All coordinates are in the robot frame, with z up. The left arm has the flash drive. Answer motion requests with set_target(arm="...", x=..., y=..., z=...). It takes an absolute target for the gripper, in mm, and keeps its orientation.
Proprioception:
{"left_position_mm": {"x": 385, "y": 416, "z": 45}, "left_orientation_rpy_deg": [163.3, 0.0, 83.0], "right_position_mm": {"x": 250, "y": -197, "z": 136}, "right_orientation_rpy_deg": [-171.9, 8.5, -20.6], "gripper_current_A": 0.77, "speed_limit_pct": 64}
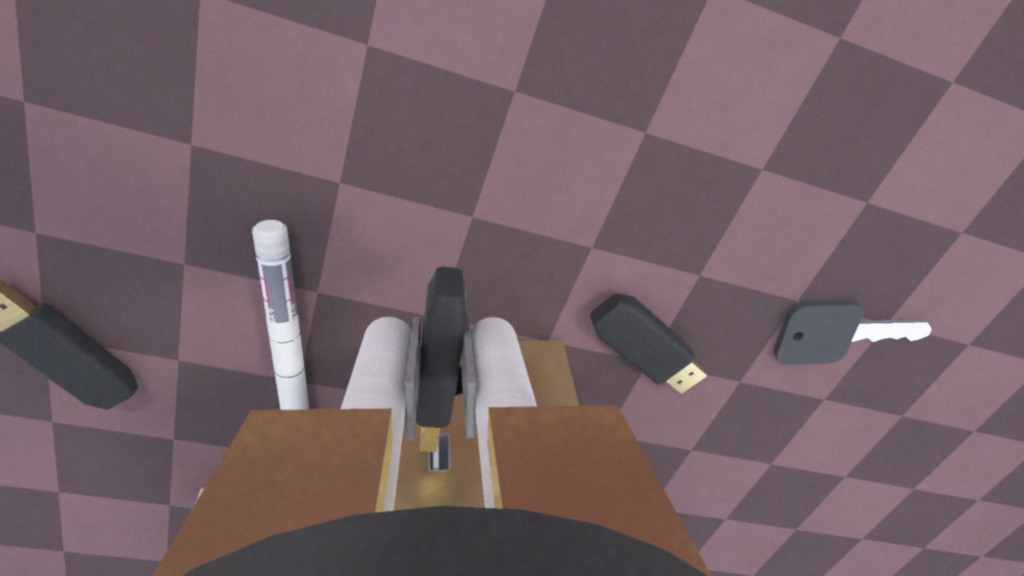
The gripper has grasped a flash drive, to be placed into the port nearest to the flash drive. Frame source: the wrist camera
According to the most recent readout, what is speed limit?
64%
